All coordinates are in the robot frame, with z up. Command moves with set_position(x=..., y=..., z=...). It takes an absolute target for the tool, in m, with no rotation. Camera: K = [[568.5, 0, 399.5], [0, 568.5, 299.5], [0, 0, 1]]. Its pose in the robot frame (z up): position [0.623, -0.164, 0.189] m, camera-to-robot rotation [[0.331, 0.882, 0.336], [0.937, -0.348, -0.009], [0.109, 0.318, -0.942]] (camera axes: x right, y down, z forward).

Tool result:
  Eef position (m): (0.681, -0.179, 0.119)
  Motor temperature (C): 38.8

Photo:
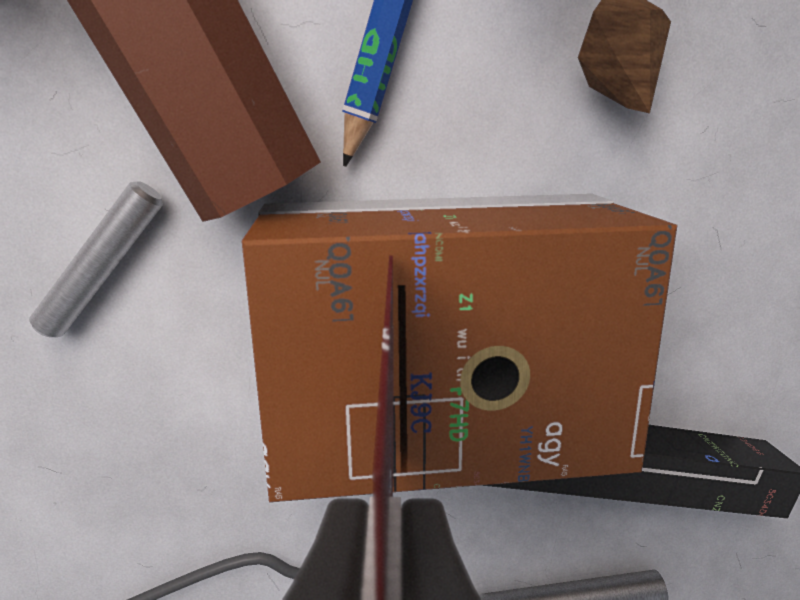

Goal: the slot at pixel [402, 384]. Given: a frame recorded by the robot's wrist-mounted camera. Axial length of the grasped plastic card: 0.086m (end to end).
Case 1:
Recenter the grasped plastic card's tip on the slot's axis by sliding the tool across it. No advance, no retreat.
set_position(x=0.690, y=-0.179, z=0.119)
